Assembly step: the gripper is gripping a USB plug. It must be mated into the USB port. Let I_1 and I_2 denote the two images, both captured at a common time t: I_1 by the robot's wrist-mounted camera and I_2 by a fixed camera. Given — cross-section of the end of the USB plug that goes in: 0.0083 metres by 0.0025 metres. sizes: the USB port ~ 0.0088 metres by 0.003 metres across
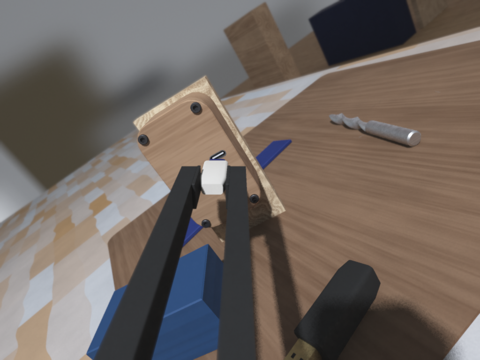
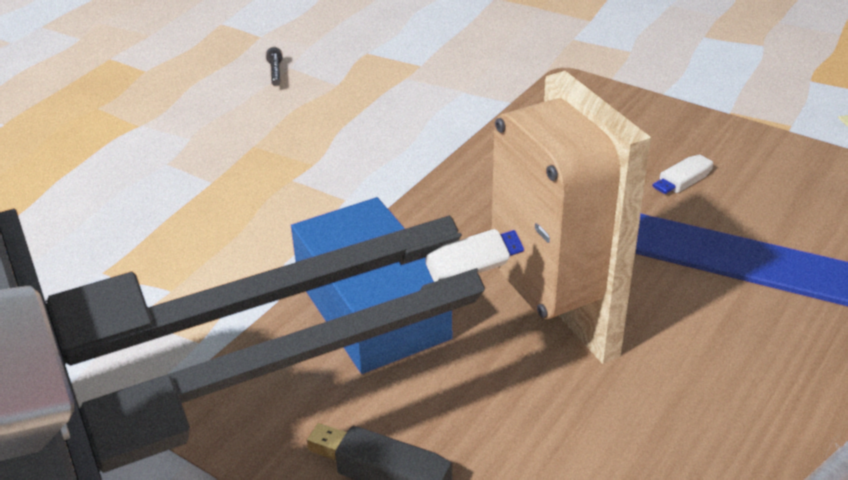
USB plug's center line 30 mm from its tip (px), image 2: (438, 266)
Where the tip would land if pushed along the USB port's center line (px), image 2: (543, 232)
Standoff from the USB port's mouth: 9.3 mm
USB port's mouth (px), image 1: (217, 156)

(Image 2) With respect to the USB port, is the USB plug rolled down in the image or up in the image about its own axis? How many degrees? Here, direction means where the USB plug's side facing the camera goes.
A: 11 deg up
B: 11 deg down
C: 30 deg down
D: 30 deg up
C

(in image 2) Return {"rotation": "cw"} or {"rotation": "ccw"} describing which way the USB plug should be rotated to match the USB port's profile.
{"rotation": "ccw"}
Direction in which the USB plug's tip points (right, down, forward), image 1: [0.00, -0.40, 0.92]
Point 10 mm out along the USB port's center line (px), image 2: (516, 241)

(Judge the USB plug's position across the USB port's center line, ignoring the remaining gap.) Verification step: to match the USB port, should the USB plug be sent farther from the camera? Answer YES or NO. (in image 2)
YES
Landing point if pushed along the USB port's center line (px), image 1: (218, 154)
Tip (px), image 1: (217, 161)
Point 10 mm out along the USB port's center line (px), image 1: (216, 163)

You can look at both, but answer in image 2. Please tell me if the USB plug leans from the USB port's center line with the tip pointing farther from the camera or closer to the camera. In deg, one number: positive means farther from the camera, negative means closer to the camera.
1

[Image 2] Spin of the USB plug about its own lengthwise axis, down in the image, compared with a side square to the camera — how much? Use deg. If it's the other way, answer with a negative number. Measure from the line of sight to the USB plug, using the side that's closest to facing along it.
-17
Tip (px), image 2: (519, 240)
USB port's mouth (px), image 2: (542, 232)

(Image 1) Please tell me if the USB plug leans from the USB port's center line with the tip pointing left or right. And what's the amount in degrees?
Right, 1 deg

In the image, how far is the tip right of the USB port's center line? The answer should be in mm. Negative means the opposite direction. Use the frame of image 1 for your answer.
0.1
